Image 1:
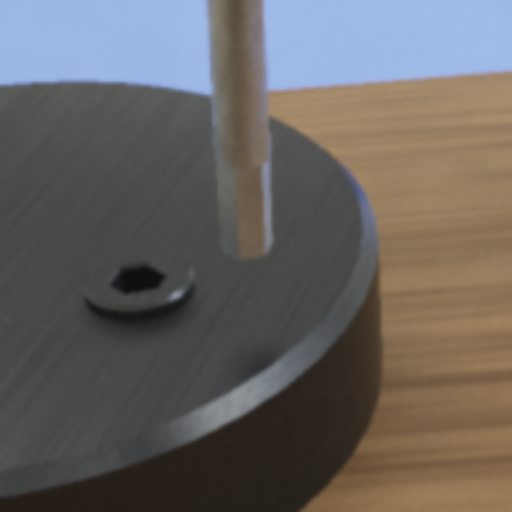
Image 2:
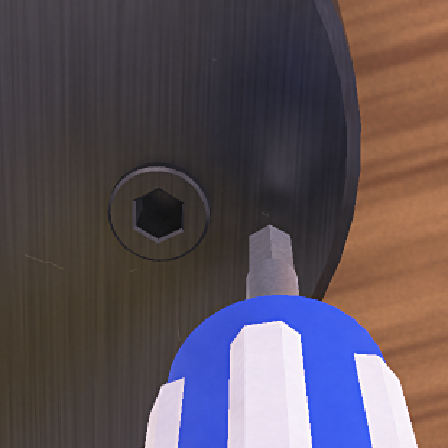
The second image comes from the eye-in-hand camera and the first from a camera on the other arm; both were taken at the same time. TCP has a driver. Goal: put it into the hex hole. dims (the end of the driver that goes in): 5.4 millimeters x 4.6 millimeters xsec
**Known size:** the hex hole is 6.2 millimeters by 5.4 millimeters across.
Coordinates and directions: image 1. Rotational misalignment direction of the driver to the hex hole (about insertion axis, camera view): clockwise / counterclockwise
counterclockwise
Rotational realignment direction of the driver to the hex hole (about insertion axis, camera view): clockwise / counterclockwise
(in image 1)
clockwise
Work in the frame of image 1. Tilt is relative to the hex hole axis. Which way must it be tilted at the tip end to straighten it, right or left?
right
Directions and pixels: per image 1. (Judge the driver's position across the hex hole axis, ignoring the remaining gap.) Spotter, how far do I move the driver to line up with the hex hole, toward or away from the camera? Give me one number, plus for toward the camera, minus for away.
-6 mm
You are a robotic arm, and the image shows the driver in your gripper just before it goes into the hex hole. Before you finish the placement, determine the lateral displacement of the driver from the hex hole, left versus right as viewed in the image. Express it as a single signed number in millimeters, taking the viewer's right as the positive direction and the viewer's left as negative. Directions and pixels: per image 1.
+12 mm
